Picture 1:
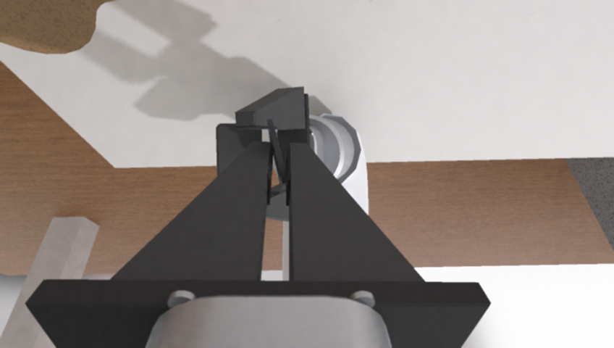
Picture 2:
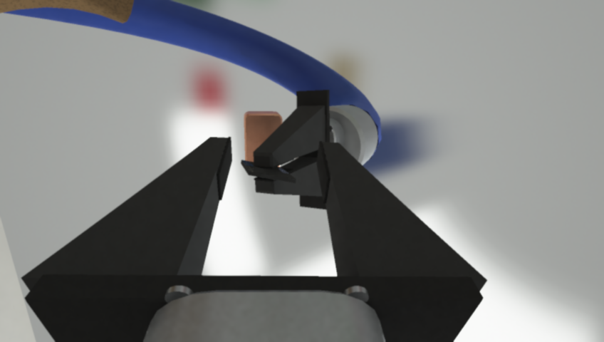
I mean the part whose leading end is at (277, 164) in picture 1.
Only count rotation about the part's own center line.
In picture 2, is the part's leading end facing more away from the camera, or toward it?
Toward
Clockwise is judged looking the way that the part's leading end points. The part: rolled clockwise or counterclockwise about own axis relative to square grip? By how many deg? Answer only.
Counterclockwise, 16°
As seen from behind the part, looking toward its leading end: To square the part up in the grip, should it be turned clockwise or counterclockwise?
Clockwise
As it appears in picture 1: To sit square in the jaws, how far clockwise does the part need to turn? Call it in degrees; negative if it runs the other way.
16
